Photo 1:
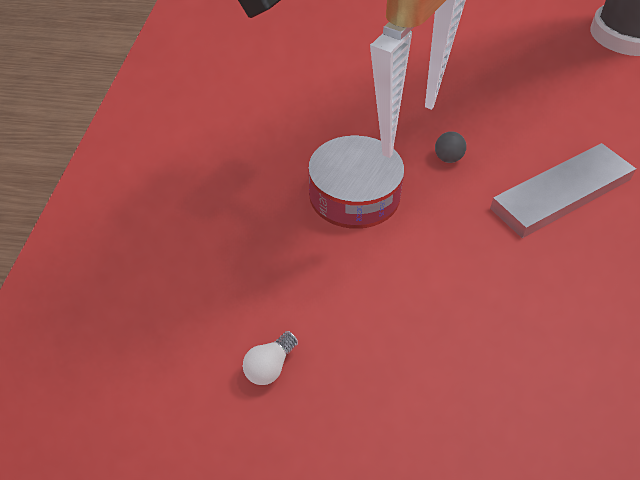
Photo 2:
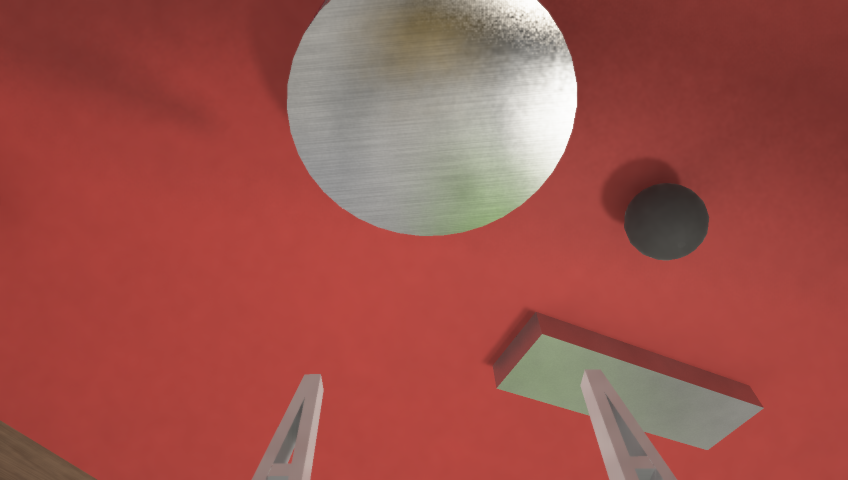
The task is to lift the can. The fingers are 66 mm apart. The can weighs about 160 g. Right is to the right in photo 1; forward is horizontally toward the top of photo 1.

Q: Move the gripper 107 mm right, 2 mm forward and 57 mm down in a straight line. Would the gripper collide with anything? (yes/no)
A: no
